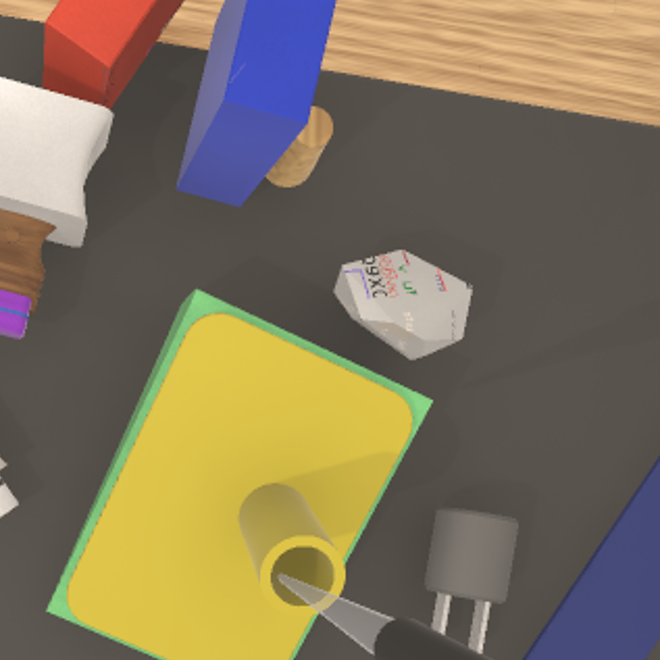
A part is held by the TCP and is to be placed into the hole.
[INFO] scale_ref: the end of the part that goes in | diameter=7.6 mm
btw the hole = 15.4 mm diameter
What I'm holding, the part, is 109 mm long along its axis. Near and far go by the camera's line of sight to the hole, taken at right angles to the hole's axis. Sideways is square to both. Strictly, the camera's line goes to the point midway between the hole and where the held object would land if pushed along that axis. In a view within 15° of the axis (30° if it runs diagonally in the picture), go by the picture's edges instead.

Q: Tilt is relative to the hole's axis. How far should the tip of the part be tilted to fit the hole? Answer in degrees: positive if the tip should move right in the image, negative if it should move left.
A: +17°
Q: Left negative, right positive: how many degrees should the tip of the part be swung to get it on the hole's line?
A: 17°
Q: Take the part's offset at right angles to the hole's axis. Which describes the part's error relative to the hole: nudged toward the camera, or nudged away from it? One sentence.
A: It's nudged toward the camera.
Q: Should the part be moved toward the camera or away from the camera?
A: away from the camera
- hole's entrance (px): (302, 576)
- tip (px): (280, 577)
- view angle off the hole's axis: 22°
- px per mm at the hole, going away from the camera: 3.9
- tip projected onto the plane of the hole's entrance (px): (263, 535)
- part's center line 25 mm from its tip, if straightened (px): (300, 624)
